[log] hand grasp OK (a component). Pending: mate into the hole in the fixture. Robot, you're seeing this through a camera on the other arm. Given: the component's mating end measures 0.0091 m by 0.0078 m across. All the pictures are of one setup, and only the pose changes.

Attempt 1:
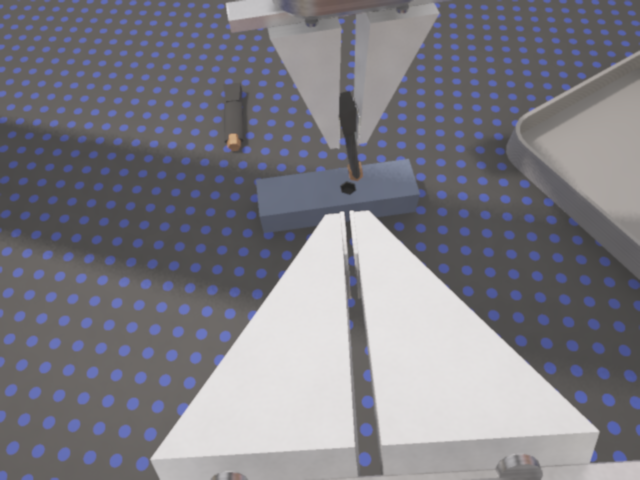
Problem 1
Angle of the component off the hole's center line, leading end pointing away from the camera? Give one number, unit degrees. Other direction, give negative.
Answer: 2
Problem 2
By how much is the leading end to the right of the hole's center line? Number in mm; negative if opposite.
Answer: 4.3
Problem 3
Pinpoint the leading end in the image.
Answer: (356, 175)

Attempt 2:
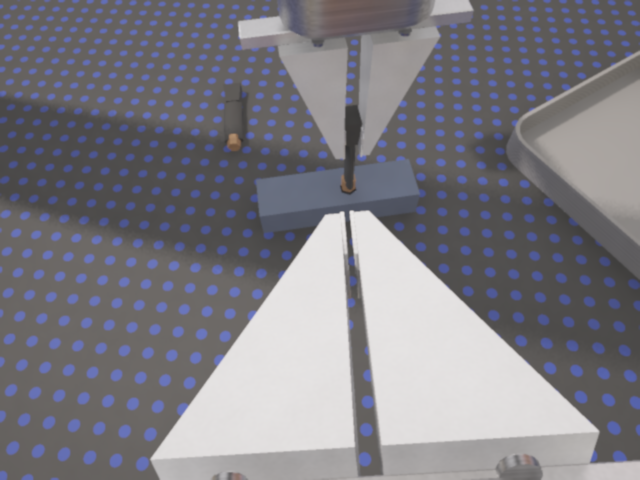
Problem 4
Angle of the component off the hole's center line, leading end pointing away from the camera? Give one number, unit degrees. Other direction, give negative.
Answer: 0
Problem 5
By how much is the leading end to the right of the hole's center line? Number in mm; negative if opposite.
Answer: 0.0
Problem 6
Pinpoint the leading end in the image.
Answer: (348, 186)

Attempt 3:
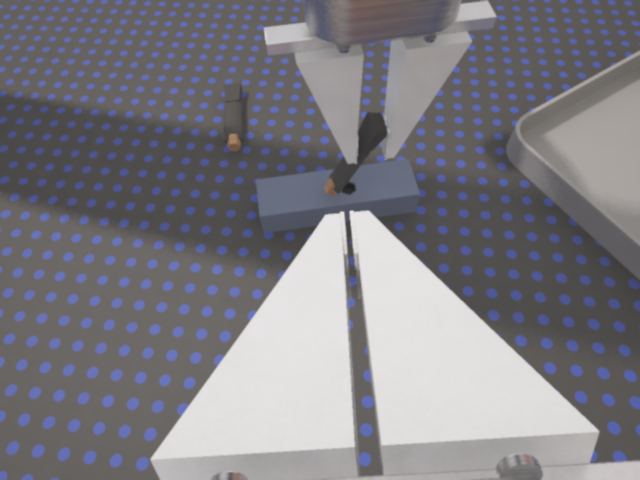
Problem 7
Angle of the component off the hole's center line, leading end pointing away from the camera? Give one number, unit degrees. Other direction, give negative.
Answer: -4
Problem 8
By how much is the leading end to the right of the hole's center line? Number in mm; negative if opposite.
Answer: -10.8
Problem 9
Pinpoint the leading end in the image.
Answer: (330, 190)

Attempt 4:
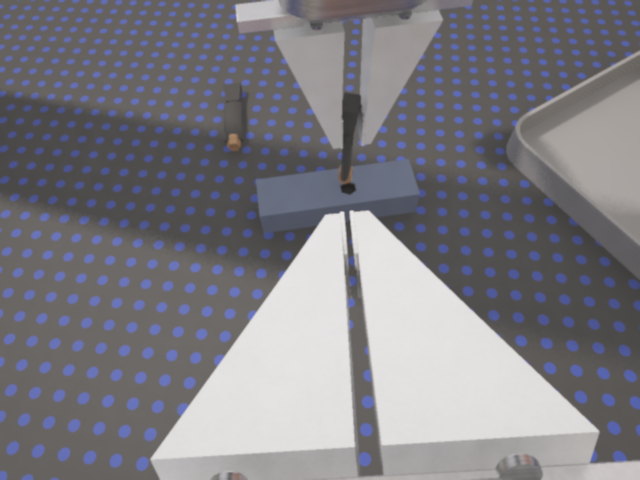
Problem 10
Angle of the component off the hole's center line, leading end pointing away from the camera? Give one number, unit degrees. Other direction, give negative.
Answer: -1
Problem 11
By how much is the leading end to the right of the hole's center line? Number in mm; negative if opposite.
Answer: -2.1
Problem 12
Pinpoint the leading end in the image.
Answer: (345, 178)

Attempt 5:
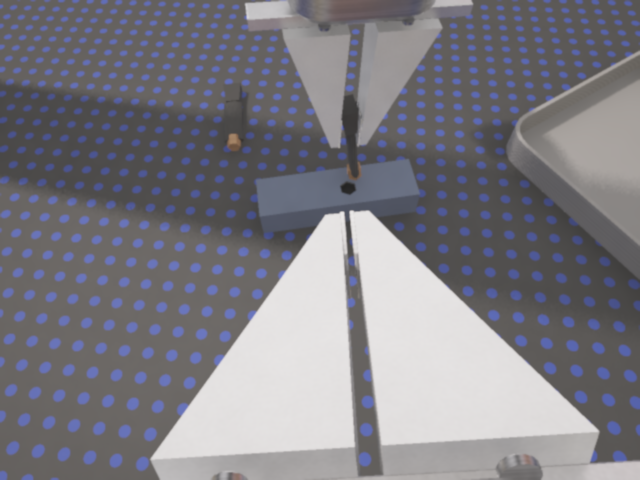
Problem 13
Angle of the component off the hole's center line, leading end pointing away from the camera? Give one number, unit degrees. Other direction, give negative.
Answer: 2
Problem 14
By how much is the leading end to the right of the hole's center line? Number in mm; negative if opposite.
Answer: 3.5
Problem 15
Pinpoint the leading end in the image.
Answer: (354, 175)

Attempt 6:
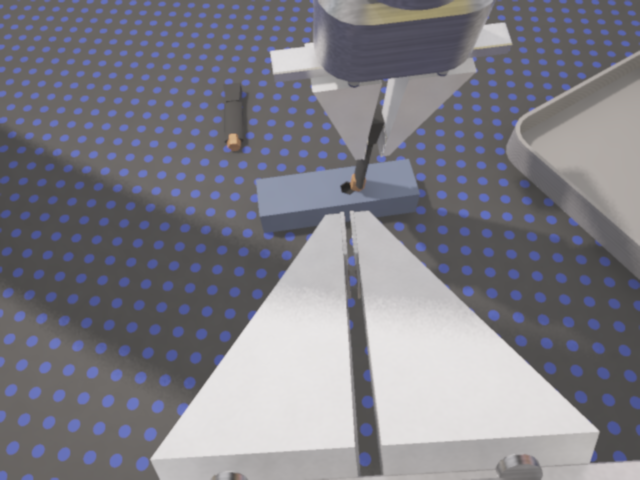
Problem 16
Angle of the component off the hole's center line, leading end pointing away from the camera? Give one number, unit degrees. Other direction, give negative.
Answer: -1
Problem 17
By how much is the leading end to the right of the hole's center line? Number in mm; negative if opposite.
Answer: 5.4
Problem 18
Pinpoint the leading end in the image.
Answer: (357, 186)

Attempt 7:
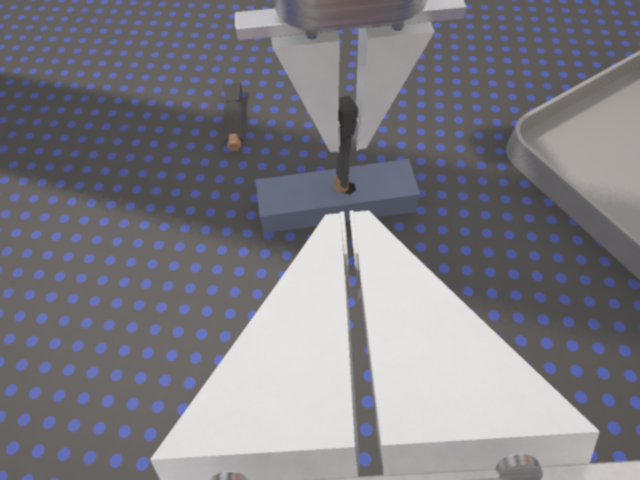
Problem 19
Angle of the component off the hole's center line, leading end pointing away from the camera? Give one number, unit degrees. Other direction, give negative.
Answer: -10
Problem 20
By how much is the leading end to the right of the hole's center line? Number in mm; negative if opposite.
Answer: -4.2
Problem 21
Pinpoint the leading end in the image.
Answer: (341, 187)

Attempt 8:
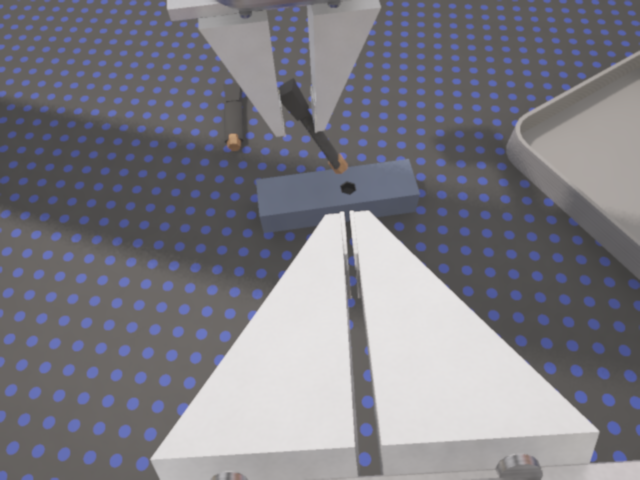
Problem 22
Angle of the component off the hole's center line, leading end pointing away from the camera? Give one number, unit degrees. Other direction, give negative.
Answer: -13
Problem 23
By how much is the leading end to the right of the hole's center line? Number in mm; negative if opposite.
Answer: -4.2
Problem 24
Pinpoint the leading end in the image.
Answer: (341, 169)
